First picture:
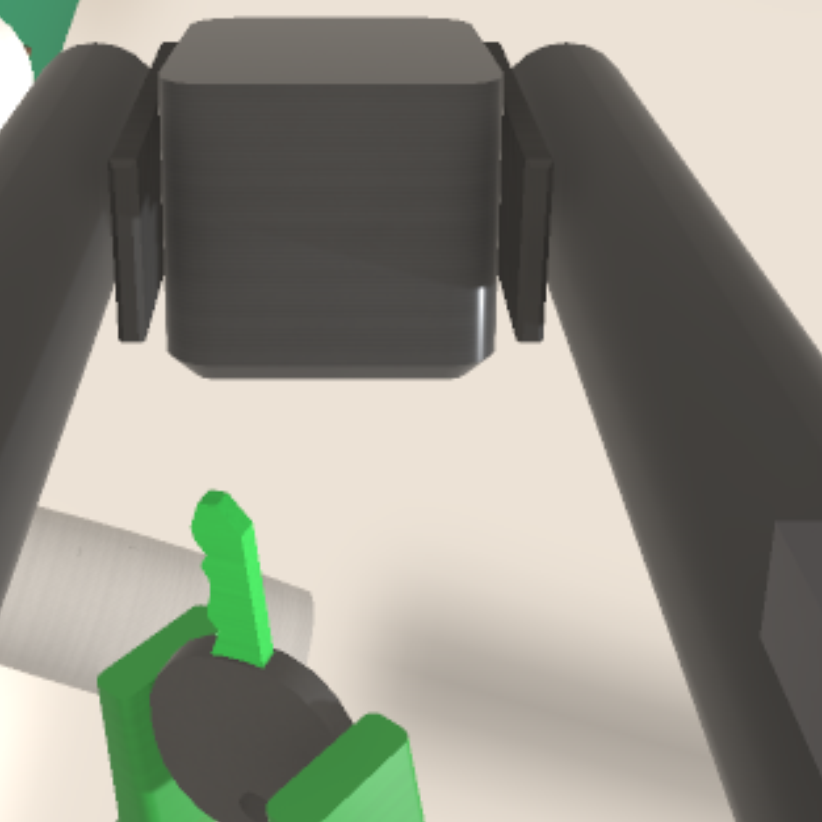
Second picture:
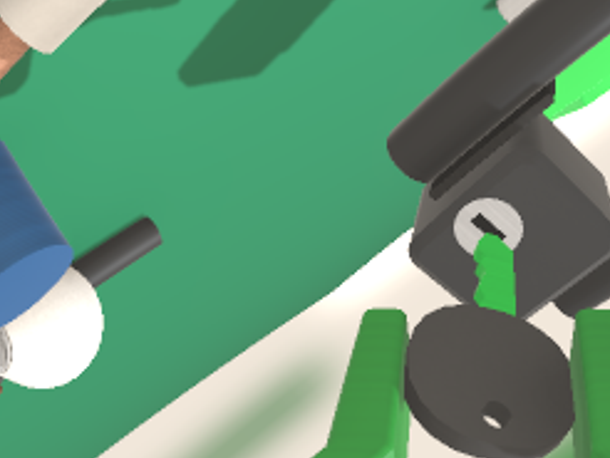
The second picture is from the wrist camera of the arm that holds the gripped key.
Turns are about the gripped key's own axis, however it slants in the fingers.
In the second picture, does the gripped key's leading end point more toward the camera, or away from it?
away
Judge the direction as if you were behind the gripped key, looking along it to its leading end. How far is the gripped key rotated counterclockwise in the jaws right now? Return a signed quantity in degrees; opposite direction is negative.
-19
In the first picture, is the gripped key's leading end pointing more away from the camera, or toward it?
toward
